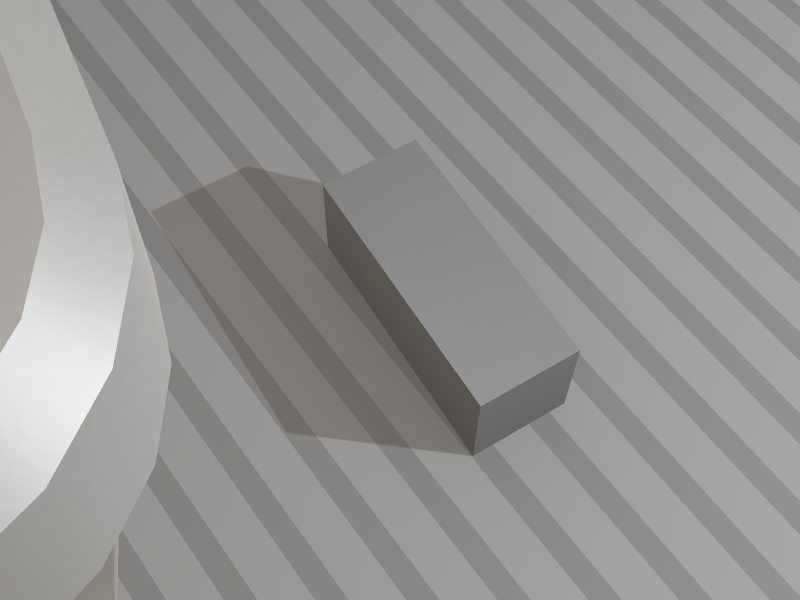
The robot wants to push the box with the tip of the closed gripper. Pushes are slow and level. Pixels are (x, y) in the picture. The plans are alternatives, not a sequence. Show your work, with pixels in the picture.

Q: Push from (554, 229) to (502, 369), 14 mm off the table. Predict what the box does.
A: Center of mass: (443, 294)
Looking along the push, its line passes 21 mm left of the center of mass.
Pushing on the left turns it clockwise.
Answer: It slides, and turns clockwise by about 25° (seen from above).

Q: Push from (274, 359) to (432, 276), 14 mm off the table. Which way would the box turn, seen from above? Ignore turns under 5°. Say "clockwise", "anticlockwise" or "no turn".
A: Center of mass: (443, 294)
Looking along the push, its line passes 6 mm left of the center of mass.
Pushing on the left turns it clockwise.
Answer: clockwise
